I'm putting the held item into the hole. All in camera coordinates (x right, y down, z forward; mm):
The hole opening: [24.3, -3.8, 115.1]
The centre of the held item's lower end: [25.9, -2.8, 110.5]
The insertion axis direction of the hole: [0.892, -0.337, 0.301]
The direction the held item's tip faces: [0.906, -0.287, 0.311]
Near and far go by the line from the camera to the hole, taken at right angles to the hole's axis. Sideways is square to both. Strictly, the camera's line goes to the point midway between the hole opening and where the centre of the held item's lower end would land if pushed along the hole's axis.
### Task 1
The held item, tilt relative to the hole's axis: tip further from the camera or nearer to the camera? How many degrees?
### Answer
1 degree further
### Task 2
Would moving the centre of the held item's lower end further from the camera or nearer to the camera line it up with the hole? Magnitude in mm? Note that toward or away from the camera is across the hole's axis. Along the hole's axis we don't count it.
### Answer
4.6 mm further
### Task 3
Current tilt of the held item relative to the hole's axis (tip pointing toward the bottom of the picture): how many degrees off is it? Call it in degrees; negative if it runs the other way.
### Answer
3
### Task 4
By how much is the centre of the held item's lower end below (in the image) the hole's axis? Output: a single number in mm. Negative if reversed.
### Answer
1.8
